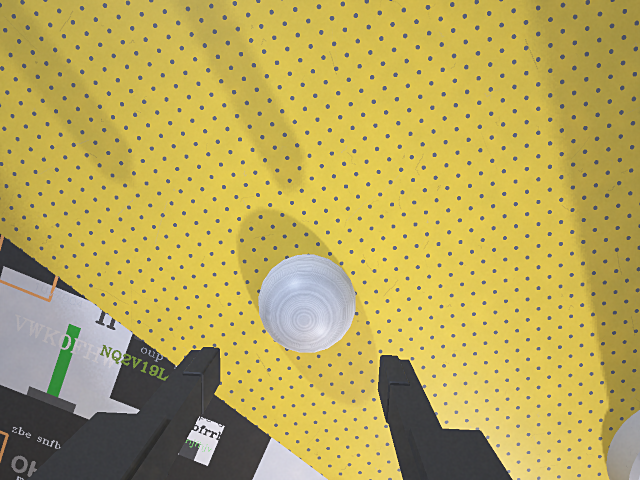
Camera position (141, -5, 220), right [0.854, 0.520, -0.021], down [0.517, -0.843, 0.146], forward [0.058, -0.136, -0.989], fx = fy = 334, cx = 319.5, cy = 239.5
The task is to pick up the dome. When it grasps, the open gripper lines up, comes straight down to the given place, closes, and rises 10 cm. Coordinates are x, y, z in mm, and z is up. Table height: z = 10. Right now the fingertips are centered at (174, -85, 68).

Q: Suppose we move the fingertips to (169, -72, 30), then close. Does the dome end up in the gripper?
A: No.

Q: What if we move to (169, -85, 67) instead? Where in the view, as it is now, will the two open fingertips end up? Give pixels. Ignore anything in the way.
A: (213, 359) and (370, 366)

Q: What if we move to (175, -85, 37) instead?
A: (238, 338) and (371, 344)

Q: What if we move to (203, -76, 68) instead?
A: (281, 380) and (439, 387)

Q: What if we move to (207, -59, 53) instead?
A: (308, 342) and (455, 349)
